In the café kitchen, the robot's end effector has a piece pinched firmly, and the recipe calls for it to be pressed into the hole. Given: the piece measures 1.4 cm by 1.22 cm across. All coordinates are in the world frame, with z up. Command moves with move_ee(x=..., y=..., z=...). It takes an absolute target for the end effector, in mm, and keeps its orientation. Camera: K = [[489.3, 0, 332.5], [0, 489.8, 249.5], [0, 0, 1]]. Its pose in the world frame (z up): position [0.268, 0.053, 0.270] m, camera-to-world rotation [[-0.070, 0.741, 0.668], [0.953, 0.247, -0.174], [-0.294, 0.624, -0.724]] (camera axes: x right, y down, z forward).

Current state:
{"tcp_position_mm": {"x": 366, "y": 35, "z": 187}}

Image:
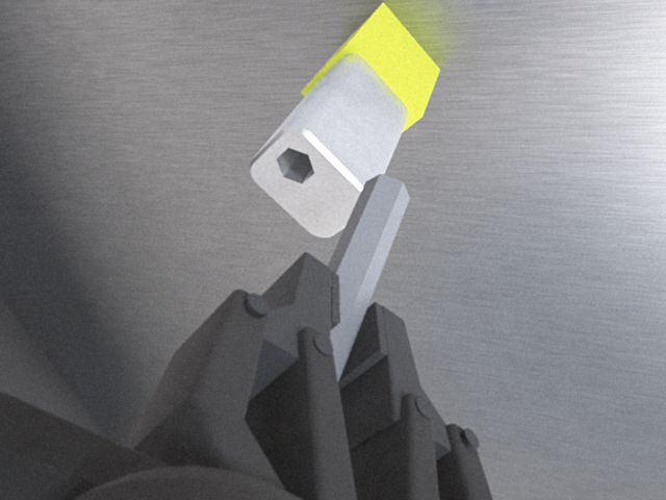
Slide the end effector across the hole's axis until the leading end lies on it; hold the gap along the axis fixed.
move_ee(x=377, y=0, z=187)
